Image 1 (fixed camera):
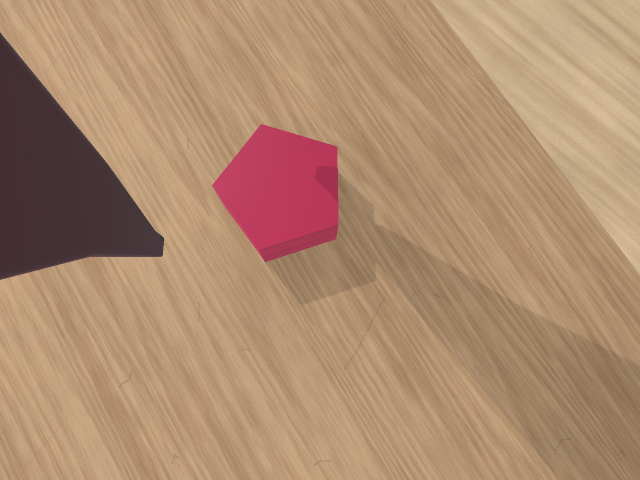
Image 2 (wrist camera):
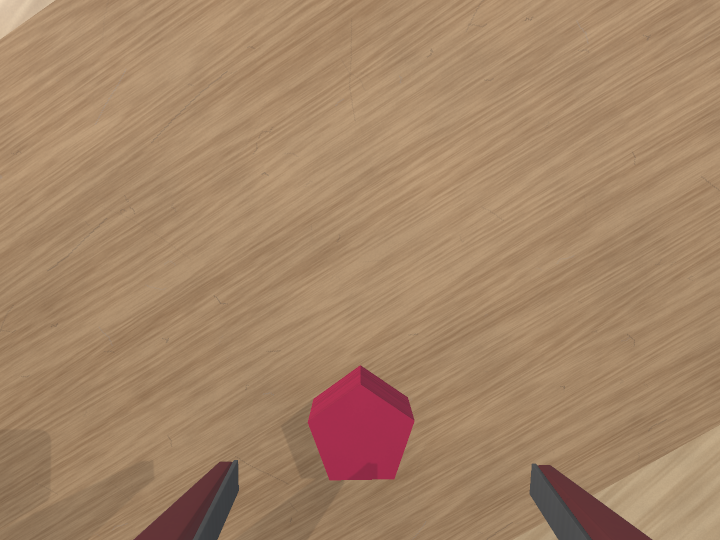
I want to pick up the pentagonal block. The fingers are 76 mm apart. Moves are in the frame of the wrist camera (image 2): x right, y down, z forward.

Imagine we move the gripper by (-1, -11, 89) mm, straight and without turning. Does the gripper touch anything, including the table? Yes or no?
Yes

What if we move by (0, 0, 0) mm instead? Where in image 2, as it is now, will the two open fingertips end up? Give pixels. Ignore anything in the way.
(238, 476) and (530, 479)

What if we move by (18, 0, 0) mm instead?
(307, 475) and (598, 478)

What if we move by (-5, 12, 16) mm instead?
(239, 486) and (489, 488)
